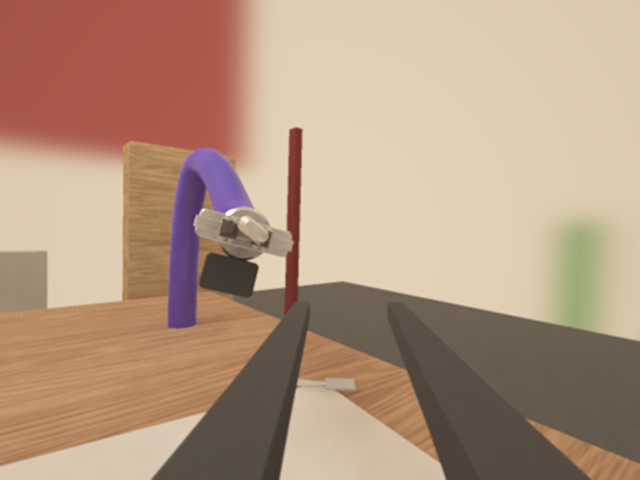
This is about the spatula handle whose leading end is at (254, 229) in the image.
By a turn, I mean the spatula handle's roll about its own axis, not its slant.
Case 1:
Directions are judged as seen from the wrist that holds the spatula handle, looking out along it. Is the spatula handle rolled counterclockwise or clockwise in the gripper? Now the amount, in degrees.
Counterclockwise, 24°
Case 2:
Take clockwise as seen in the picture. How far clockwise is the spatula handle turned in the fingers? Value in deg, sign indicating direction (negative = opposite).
24
